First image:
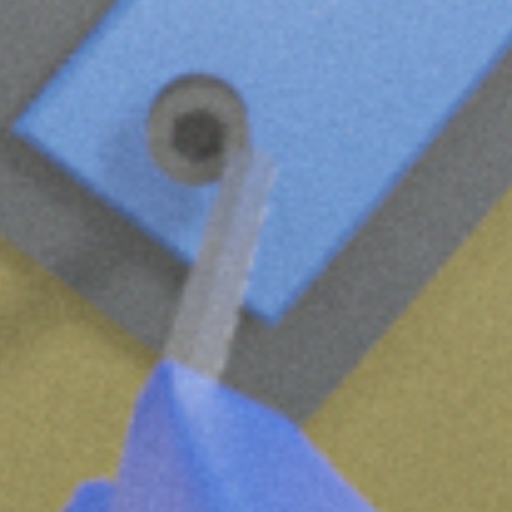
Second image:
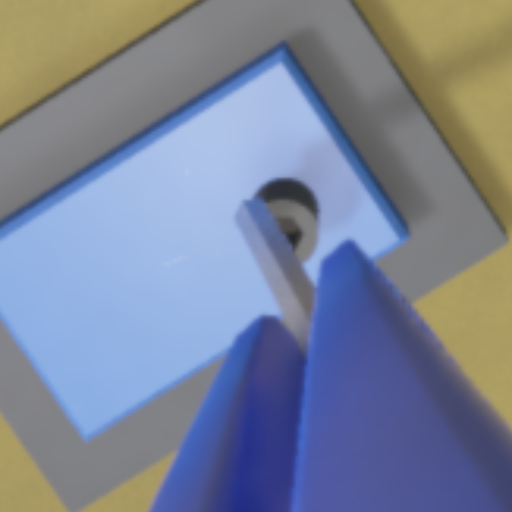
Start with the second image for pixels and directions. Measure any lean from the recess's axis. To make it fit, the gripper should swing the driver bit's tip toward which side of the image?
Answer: Right

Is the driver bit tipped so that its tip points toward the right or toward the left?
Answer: Its tip points toward the left.

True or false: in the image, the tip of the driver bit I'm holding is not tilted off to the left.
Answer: False

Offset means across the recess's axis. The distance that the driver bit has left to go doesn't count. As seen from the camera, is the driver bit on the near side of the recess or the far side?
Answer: near

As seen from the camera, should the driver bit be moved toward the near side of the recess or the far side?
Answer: far

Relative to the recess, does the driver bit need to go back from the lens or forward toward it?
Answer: Back from the lens, 3 mm.

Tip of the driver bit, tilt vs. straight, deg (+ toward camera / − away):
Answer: -11°

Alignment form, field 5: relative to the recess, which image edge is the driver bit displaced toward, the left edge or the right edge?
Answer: Left edge

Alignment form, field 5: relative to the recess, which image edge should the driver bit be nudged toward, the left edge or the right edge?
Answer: Right edge
